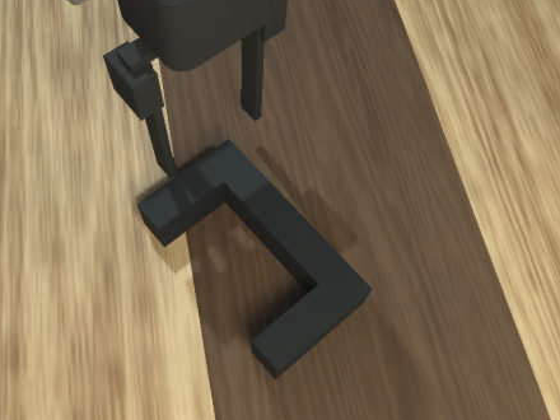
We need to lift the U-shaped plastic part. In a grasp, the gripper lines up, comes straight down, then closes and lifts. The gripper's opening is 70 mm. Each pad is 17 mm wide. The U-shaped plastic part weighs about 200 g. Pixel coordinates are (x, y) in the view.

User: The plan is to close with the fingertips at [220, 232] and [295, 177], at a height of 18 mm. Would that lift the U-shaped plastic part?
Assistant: Yes
